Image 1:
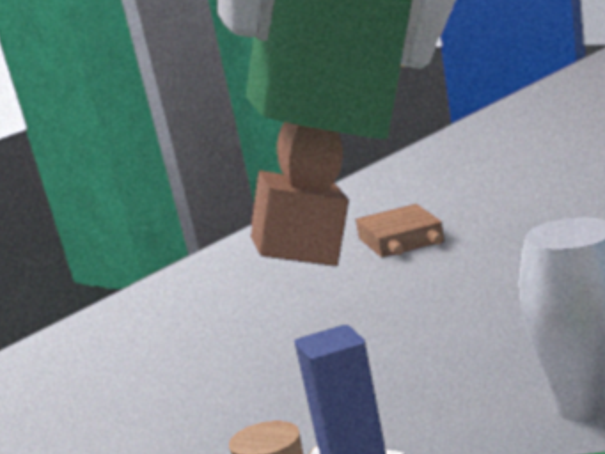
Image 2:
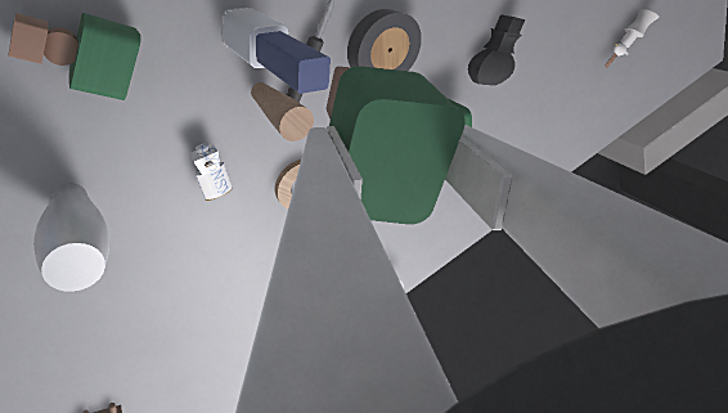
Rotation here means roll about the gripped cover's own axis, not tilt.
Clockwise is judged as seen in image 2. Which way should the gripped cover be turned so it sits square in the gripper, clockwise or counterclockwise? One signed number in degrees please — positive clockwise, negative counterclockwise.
-8.3
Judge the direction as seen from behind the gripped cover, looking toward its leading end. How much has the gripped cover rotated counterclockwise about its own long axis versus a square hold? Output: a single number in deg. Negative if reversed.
-8.3
